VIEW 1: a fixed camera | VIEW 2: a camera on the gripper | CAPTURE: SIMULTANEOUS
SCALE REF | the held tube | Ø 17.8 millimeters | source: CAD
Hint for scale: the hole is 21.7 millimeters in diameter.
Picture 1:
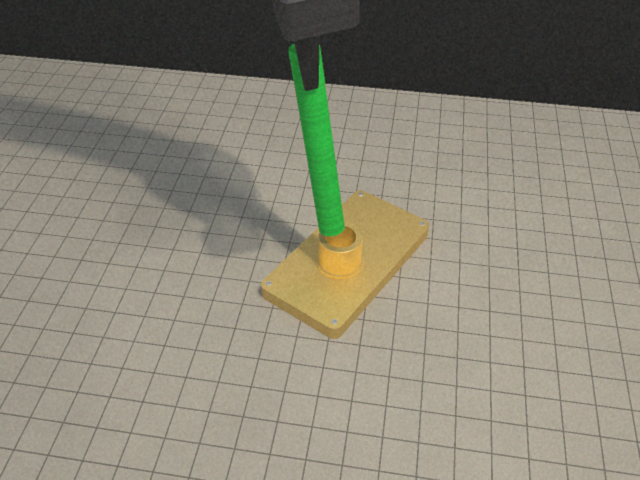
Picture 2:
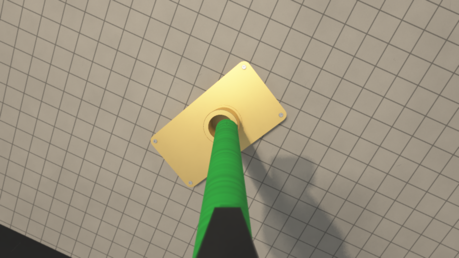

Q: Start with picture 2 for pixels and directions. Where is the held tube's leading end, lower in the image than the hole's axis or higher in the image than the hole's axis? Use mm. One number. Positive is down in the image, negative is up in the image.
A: 0
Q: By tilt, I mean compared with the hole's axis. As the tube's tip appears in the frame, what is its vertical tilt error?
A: Tip tilted up
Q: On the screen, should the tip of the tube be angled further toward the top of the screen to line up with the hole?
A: No
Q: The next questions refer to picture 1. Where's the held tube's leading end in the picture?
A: (331, 228)
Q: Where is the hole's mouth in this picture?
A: (340, 236)
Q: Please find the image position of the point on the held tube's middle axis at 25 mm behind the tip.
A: (327, 198)
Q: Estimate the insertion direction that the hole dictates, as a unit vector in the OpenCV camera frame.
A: [0.00, 0.70, 0.72]
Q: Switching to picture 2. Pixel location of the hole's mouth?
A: (220, 127)
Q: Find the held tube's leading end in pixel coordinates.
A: (226, 129)
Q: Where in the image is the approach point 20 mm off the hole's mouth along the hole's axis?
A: (217, 131)
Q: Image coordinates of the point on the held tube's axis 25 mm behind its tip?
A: (226, 140)
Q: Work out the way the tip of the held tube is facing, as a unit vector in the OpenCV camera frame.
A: [0.00, -0.31, 0.95]
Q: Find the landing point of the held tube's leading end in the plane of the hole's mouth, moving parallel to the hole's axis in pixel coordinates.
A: (227, 127)
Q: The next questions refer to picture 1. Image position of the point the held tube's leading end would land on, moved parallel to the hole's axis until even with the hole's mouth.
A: (331, 237)
